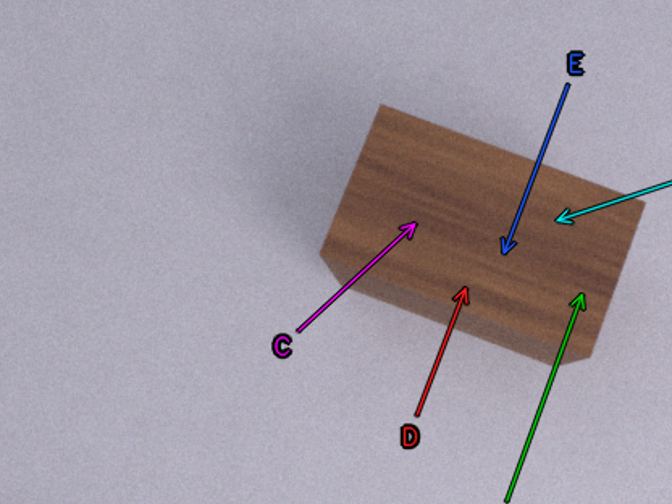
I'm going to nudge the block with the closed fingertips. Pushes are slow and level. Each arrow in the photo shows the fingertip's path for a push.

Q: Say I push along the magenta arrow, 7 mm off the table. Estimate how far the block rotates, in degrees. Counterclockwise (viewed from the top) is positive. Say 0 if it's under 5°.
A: -35
